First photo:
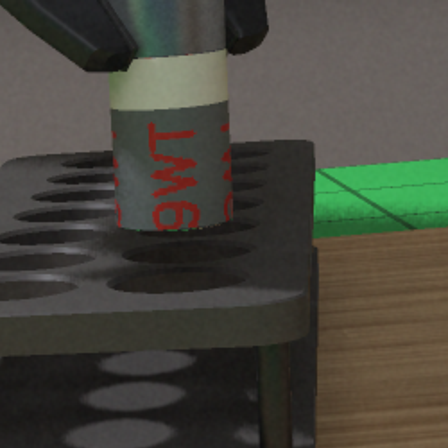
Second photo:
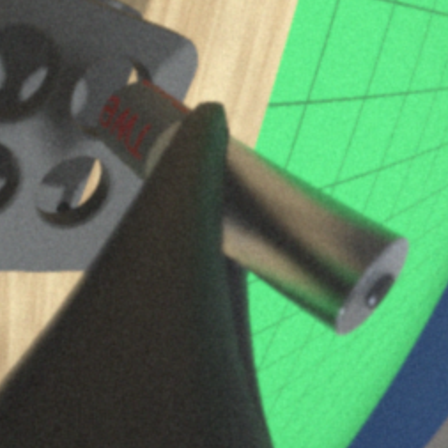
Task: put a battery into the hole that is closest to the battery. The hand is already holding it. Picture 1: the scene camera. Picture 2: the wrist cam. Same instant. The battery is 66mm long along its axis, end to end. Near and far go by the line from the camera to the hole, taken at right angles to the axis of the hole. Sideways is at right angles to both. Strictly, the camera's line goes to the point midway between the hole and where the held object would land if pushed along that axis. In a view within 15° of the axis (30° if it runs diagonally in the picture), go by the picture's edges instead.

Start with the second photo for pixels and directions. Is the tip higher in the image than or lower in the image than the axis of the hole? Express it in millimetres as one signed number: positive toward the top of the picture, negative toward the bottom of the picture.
0.0
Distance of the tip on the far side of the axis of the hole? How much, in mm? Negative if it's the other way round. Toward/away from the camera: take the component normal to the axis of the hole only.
0.0
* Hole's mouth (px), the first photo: (177,279)
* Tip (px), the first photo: (174,222)
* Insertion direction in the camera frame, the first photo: [0.09, 0.97, 0.24]
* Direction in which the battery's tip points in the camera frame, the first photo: [0.09, 0.97, 0.24]
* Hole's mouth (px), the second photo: (113,100)
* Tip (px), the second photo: (133,117)
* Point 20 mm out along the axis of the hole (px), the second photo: (160,139)
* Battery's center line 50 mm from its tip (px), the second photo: (302,242)
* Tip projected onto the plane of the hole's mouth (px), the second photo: (112,100)
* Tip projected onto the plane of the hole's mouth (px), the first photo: (177,279)
